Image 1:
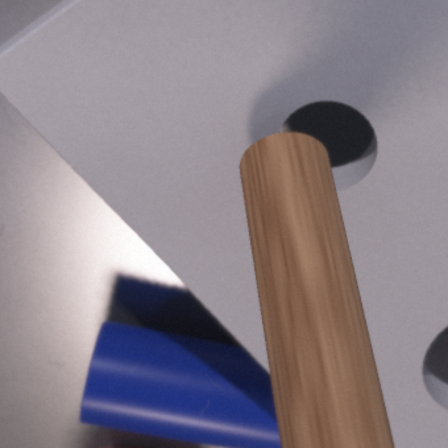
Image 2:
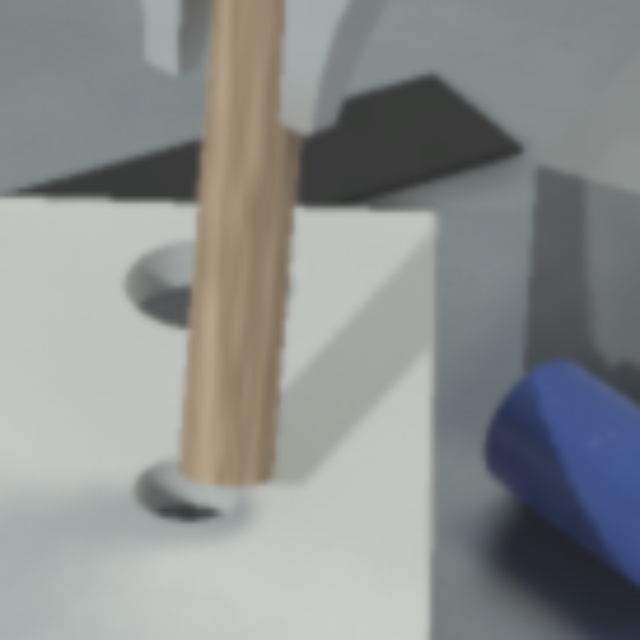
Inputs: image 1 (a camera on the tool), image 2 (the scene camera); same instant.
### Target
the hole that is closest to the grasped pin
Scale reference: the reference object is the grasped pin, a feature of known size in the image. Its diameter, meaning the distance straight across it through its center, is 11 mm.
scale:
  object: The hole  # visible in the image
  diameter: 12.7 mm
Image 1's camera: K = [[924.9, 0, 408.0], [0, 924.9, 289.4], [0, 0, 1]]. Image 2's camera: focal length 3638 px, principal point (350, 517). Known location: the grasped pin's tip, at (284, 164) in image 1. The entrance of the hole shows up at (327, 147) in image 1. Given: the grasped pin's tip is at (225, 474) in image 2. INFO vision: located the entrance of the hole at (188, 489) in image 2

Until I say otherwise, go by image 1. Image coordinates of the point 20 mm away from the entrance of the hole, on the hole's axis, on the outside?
(327, 229)

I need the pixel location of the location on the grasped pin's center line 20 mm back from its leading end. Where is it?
(309, 296)

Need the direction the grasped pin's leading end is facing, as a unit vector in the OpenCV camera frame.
[-0.21, -0.80, 0.56]

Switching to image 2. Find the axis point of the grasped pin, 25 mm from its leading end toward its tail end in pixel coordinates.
(242, 259)

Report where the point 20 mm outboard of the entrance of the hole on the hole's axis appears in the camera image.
(187, 344)

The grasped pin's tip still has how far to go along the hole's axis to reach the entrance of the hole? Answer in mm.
4 mm

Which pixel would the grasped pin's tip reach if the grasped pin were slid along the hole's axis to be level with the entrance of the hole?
(225, 504)

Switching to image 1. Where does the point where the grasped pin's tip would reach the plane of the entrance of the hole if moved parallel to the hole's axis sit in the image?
(285, 149)

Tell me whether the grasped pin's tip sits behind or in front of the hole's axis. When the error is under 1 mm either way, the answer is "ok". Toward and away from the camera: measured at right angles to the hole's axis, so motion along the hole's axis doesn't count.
ok

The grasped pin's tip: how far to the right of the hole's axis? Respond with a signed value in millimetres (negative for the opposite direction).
-5

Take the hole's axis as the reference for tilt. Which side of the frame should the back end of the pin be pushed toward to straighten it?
Left

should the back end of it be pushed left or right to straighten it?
left

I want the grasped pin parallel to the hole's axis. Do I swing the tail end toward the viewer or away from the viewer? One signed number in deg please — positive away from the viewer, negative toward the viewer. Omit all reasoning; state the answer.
-19

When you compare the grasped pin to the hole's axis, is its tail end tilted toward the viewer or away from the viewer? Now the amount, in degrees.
19 degrees away

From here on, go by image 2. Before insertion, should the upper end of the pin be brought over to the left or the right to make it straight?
left

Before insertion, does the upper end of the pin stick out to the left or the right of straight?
right

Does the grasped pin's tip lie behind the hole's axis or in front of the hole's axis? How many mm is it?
3 mm in front

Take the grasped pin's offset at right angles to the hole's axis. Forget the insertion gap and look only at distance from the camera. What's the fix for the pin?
Move it away from the camera.
